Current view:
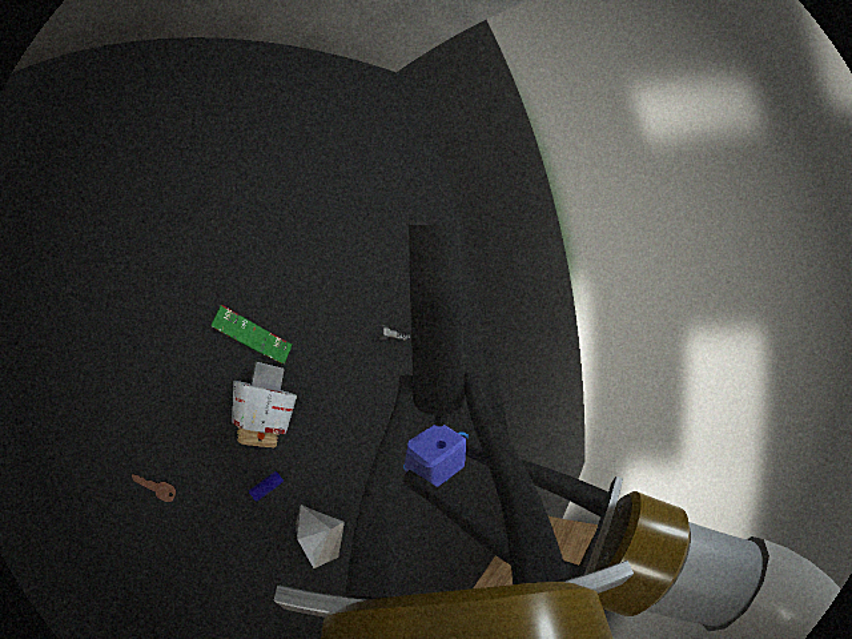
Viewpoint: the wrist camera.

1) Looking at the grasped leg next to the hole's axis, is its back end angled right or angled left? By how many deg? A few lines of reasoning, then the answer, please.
Tip at [439, 423]
50 mm back along its center line: [437, 349]
If it were straight, that would be at [438, 349]
The difference has a component of 1.2 px left
At about 1.96 px/mm, that's 1.2 / 1.96 = 0.6 mm
Its back end leans asin(0.6 / 50) = 1° that way, so its tip points right
So: 1 degree left
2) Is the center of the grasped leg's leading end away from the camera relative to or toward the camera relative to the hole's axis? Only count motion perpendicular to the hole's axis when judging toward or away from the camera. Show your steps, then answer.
Tip at [439, 423], hole at [440, 444]
Gap along the axis ≈ 12.3 mm
Pushed straight in, it lands at [439, 438]
Its miss has a component of 6.2 px away from the camera
Scale that way ≈ 1.12 px/mm
Offset = 6.2 / 1.12 = 5.5 mm
So: Away
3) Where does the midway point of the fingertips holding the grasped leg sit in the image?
[438, 380]
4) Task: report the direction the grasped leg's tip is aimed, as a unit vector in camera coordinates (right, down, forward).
[0.04, 0.93, 0.38]
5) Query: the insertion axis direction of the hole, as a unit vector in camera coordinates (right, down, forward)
[0.02, 0.93, 0.38]
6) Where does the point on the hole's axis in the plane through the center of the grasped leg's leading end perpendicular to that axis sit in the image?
[440, 429]
